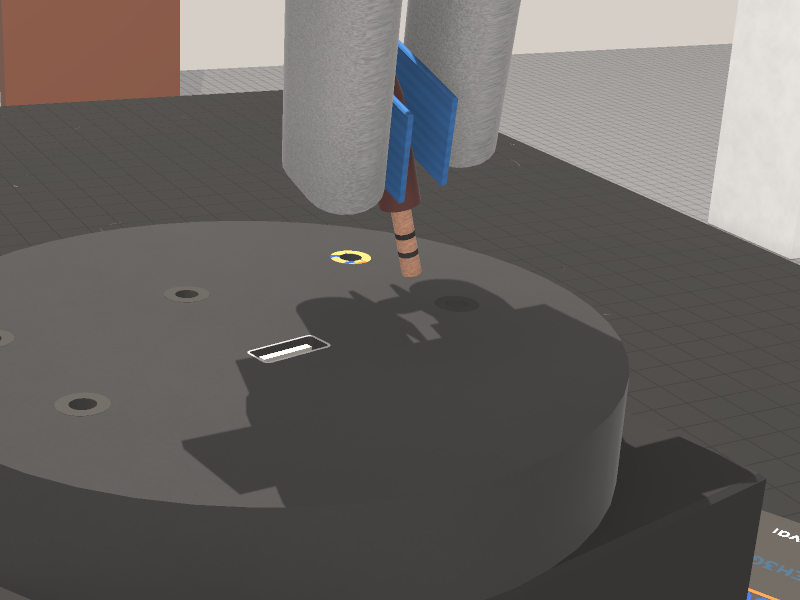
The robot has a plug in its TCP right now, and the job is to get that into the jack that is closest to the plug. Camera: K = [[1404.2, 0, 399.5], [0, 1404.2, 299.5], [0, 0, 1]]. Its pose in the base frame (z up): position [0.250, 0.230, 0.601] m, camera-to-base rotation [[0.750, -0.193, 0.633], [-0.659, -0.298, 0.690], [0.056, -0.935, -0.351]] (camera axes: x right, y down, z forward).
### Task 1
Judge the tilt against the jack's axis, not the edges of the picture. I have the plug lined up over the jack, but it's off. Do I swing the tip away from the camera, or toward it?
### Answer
Toward the camera.
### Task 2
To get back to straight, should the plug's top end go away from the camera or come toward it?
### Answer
Away
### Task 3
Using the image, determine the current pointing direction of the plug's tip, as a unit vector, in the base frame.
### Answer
[0.24, -0.05, -0.97]
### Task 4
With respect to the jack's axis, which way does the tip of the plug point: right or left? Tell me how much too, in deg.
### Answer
Right, 12°
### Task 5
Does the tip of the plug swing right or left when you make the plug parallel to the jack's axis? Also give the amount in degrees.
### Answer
Left, 12°
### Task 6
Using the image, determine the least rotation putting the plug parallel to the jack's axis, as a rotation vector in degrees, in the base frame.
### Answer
[3, 14, 0]
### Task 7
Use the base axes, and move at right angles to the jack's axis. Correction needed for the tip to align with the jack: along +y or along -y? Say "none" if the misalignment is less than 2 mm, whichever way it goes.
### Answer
-y
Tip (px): (412, 275)
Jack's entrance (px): (456, 303)
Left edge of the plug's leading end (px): (405, 275)
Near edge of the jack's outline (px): (456, 307)
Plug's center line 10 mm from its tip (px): (403, 224)
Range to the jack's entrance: 25.0 cm
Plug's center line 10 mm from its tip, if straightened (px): (415, 220)
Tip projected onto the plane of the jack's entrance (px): (410, 302)
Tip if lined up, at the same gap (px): (458, 276)
